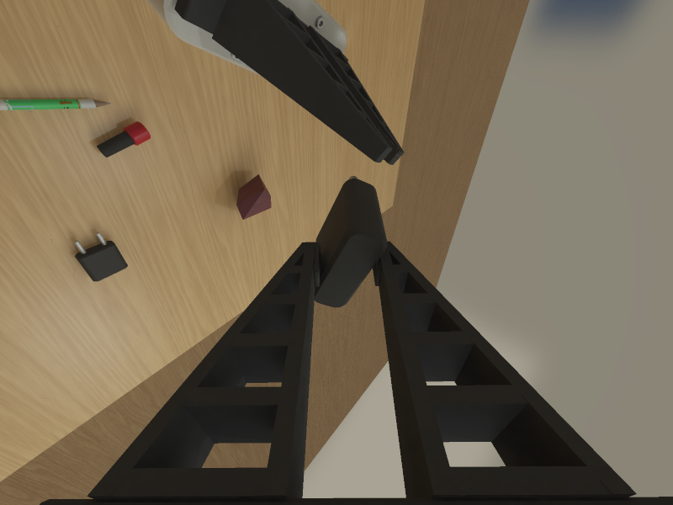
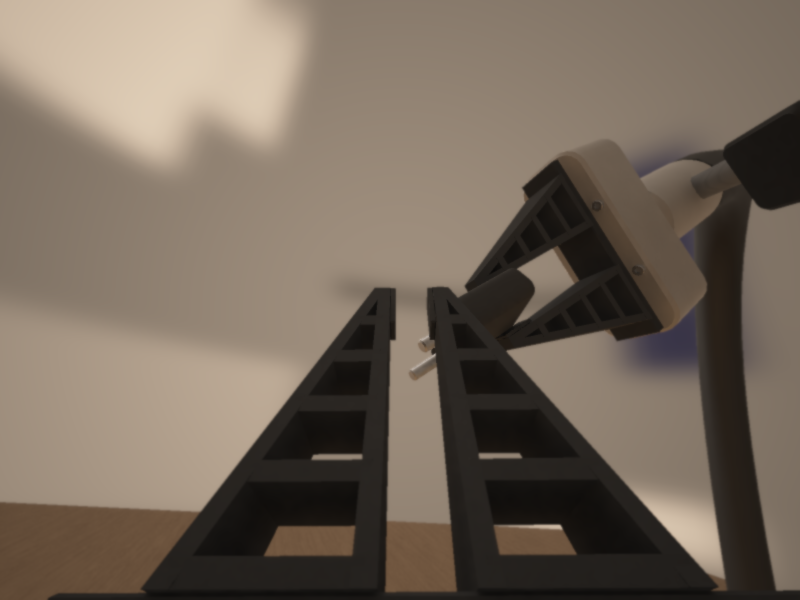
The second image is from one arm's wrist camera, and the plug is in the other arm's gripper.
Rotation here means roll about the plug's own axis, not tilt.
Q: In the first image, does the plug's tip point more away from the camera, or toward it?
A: Away

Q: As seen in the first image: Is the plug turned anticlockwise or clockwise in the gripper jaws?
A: Clockwise

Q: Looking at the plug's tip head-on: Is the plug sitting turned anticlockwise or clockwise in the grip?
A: Anticlockwise

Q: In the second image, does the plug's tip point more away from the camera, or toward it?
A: Toward
